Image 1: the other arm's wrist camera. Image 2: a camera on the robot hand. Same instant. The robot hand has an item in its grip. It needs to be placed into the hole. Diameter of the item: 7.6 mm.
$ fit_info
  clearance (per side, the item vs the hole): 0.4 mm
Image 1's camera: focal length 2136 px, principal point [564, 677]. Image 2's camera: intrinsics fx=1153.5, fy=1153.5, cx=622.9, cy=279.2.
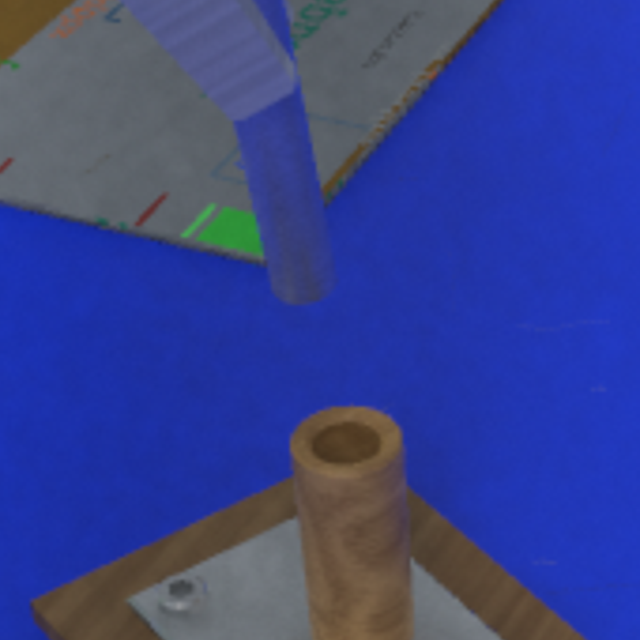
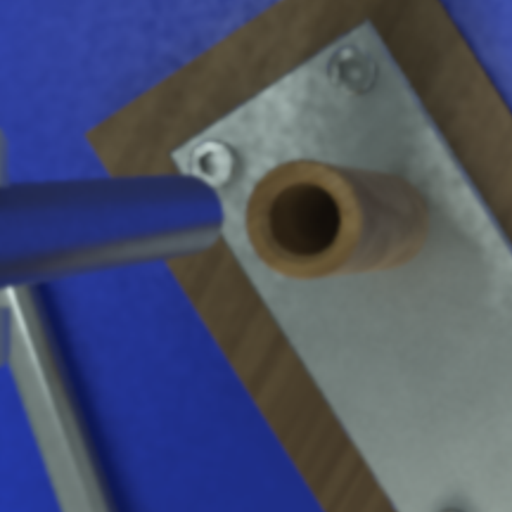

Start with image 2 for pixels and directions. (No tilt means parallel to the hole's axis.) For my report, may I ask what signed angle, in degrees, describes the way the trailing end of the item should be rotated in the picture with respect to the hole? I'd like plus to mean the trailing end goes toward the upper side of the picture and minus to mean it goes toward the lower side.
+4°
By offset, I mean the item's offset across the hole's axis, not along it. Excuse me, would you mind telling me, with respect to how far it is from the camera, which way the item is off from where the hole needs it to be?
Too far from the camera
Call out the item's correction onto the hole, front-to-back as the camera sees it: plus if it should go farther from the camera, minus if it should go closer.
-3.2 mm
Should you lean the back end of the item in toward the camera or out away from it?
toward
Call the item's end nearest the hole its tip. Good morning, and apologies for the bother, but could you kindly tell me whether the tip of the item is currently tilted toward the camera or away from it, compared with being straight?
Toward
